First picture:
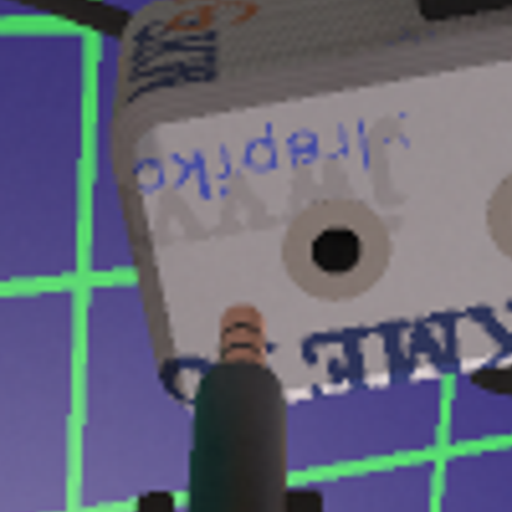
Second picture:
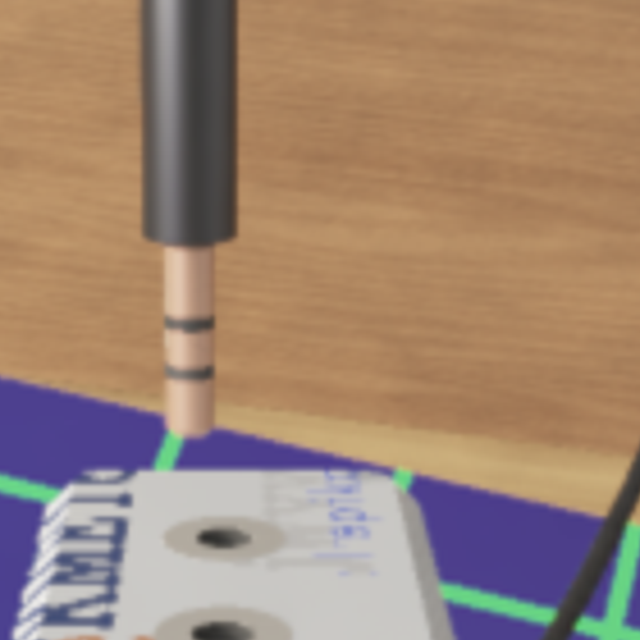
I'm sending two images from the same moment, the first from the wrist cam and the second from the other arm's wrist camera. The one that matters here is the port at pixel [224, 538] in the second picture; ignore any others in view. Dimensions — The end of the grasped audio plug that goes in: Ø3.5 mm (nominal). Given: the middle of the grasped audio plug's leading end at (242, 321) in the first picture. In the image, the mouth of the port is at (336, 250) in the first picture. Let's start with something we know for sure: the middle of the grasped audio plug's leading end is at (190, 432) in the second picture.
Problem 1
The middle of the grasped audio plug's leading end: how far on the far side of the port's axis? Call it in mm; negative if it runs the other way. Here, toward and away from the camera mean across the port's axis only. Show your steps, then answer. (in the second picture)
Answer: The second picture: tip at (190, 432), port at (224, 538)
The first picture: tip at (242, 321), port at (336, 250)
Let g be the gap along the axis, d the offset away from the second picture's camera, and s the offset to the right in the second picture
s ≈ -2.3 mm
In the second picture it looks 7.6 mm out along the axis: 0.93 g + 0.36 d = 7.6
In the first picture it looks -8.0 mm across the axis (right is positive): -1.0 d - 0.03 s = -8.0
Solving: g = 5.0 mm, d = 8.1 mm
=> 8.1
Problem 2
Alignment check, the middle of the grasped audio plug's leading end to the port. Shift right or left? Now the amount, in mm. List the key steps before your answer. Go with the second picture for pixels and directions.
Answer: Tip at (190, 432), port at (224, 538)
Gap along the axis ≈ 5.1 mm
Pushed straight in, it lands at (191, 498)
Its miss has a component of 32.5 px left
Scale that way ≈ 13.96 px/mm
Offset = 32.5 / 13.96 = 2.3 mm
=> 2.3 mm right
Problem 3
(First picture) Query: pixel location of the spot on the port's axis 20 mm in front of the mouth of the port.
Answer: (352, 356)
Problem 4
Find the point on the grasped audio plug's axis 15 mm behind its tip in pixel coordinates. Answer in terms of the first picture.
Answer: (239, 407)
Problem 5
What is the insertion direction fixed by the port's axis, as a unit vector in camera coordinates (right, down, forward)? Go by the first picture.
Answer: [0.00, -0.49, 0.87]
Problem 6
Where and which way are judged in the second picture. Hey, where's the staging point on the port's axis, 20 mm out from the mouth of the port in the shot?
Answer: (223, 250)
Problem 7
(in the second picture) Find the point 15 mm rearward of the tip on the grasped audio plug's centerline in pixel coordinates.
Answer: (189, 222)
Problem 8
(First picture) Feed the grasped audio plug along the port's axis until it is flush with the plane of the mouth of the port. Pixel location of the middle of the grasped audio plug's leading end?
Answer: (241, 296)
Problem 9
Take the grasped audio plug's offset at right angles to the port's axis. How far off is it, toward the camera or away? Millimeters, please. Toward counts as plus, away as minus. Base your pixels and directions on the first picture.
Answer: -3.1 mm
